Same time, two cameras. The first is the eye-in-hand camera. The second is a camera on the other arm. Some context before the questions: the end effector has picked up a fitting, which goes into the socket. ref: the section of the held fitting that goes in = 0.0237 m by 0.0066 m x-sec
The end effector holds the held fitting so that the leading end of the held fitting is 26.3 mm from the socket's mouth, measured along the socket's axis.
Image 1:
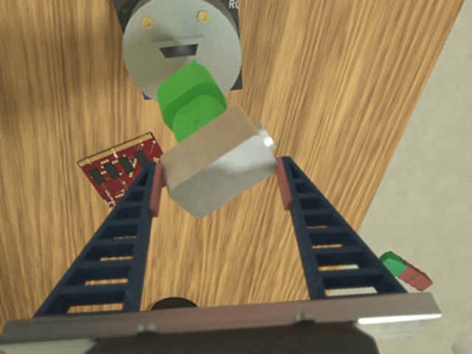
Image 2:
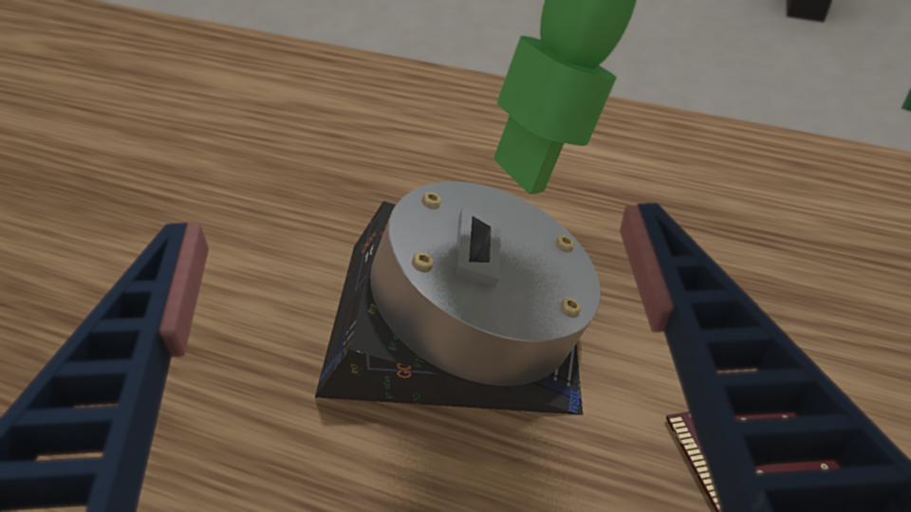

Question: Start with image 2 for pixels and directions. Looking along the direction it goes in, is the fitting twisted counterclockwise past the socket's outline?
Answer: Yes.

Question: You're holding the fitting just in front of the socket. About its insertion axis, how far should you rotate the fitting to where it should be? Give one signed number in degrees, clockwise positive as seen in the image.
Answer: +24°

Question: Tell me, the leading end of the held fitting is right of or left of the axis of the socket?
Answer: right

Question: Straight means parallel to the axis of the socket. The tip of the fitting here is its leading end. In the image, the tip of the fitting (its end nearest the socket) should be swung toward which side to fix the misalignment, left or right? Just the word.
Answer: left

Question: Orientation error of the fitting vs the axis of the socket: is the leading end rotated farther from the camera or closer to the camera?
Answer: closer
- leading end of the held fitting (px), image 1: (180, 76)
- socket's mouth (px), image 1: (179, 51)
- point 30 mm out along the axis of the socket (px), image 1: (177, 75)
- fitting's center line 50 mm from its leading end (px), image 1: (201, 125)
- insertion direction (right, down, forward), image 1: [-0.09, -0.72, 0.69]
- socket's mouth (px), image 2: (480, 240)
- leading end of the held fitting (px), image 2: (519, 178)
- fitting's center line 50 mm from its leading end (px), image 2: (584, 12)
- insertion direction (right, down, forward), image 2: [-0.34, 0.71, 0.62]
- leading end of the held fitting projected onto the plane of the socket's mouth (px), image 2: (487, 241)
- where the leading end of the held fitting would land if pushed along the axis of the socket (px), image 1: (181, 55)
